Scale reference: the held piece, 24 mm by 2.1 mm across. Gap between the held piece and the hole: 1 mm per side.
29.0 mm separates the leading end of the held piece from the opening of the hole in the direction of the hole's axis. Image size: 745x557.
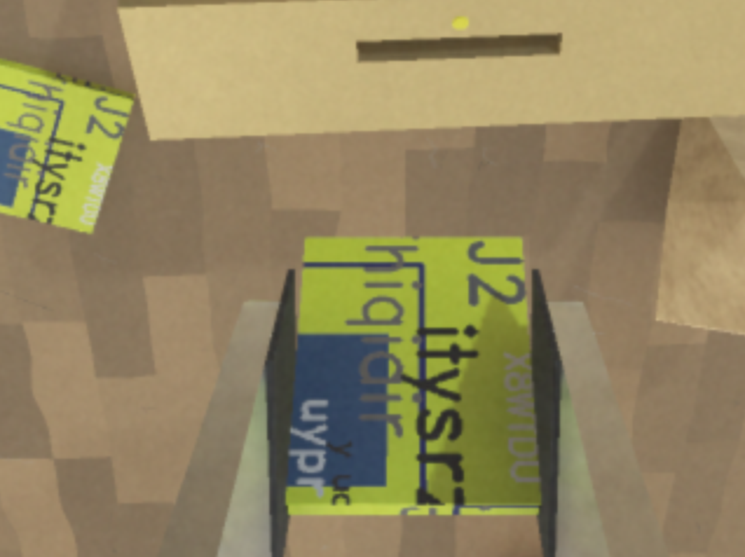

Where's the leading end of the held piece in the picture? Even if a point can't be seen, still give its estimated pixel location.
(413, 241)
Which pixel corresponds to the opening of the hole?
(459, 48)
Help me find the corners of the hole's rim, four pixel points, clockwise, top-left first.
(356, 41), (562, 33), (560, 54), (357, 62)
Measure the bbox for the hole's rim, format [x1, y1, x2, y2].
[356, 33, 562, 62]
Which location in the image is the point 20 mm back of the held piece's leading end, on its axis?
(413, 398)
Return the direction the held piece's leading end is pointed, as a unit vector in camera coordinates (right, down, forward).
[0.00, -0.71, 0.71]
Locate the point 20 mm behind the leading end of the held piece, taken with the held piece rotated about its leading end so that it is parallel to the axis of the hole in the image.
(423, 405)
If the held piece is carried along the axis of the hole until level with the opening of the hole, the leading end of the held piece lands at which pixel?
(401, 49)
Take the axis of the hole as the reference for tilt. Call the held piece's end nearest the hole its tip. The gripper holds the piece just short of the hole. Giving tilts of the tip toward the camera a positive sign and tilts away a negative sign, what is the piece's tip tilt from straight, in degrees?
-4.6°
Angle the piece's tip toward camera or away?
toward
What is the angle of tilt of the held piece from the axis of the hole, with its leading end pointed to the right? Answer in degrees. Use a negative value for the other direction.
+2.8
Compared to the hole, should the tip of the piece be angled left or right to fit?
Left.
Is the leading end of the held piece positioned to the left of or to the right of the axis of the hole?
left
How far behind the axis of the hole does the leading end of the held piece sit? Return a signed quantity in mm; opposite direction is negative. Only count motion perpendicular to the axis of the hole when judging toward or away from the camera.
-0.6
